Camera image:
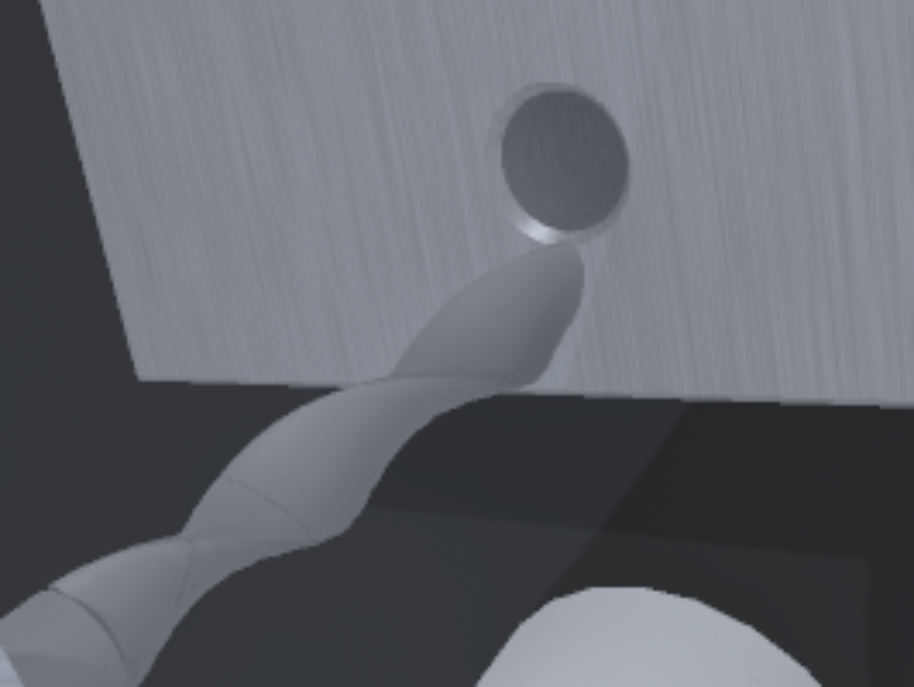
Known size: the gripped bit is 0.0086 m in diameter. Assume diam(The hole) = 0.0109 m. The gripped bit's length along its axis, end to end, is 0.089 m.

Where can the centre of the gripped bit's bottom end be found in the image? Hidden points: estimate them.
(558, 290)
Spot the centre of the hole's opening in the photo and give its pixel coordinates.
(555, 165)
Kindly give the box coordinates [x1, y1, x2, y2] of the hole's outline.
[494, 93, 619, 234]
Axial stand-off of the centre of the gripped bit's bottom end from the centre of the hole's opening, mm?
7.9 mm
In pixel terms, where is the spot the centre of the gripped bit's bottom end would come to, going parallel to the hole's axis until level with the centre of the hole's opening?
(619, 255)
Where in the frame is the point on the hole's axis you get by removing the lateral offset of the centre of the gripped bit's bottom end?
(492, 197)
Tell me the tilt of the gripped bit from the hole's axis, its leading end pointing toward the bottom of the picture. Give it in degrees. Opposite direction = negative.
-5
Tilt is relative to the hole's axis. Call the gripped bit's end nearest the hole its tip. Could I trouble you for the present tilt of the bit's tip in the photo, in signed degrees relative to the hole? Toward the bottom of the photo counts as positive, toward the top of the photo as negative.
-5°
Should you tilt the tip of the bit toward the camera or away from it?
away
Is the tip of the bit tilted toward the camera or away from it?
toward
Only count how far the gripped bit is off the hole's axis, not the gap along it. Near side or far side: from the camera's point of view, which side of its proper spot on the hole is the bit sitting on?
Near side
